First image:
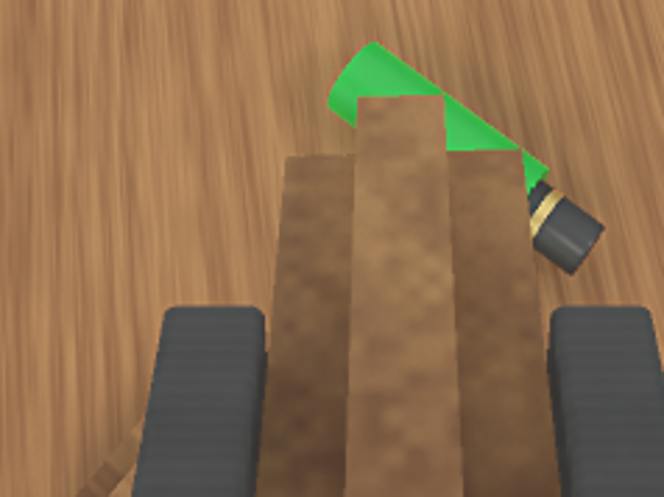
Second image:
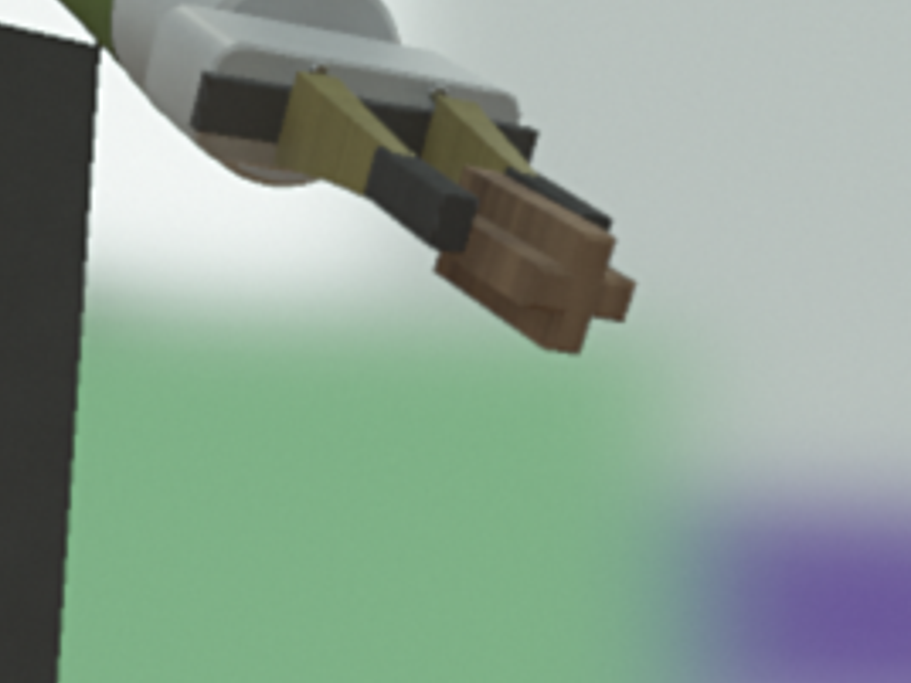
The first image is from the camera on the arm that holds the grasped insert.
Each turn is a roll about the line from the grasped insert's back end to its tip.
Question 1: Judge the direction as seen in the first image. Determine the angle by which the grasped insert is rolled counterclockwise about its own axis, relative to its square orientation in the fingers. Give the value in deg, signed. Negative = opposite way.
2.6
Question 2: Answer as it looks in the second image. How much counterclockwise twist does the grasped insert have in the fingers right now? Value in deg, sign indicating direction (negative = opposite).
-2.6
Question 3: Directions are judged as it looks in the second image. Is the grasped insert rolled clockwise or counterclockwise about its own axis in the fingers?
clockwise
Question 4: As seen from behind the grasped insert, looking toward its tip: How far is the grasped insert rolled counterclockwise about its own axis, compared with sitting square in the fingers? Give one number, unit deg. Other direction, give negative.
2.6
